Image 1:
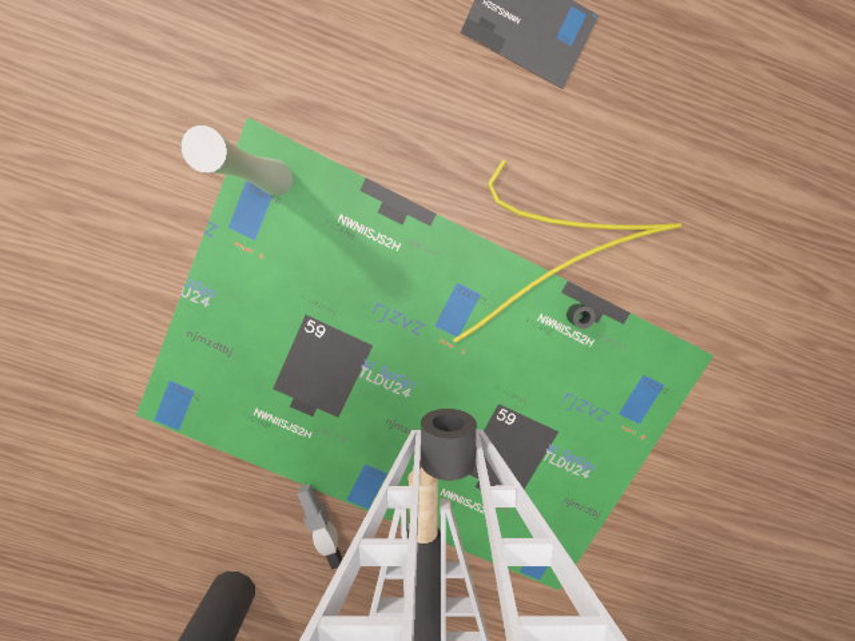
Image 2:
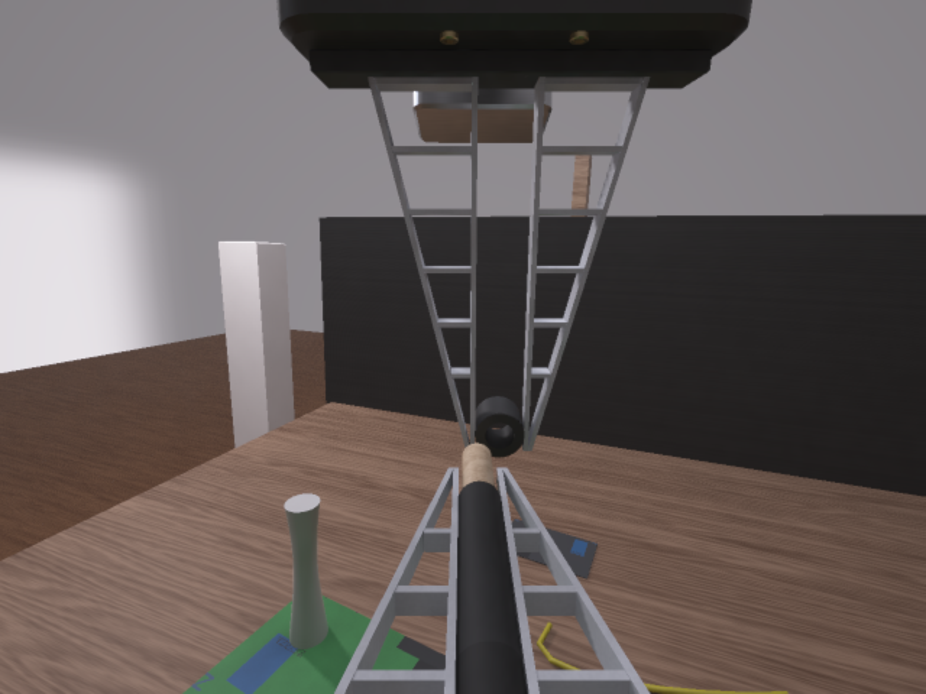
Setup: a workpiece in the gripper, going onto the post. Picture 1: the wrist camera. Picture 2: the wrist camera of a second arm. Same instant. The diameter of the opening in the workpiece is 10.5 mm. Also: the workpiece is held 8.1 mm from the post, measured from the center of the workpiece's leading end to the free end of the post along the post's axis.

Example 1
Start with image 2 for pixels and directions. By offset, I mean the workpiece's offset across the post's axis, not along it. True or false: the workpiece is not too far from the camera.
True
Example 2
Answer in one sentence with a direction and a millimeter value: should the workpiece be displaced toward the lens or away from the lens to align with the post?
It should be displaced 2.5 mm away from the lens.
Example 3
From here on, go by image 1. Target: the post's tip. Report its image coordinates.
[422, 476]
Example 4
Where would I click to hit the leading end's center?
[447, 463]
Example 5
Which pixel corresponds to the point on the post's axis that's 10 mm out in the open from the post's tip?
[422, 451]
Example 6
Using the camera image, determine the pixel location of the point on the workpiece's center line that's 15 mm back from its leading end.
[448, 423]
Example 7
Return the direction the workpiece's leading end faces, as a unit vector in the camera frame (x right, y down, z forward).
[0.00, 0.96, 0.29]
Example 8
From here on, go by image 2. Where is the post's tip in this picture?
[476, 456]
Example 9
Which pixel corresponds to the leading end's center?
[499, 436]
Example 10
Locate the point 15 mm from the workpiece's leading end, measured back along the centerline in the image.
[497, 417]
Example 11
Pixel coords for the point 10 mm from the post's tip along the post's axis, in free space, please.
[475, 442]
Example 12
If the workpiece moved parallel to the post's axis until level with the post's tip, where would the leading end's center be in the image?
[501, 447]
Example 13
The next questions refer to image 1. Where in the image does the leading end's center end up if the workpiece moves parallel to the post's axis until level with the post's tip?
[447, 483]
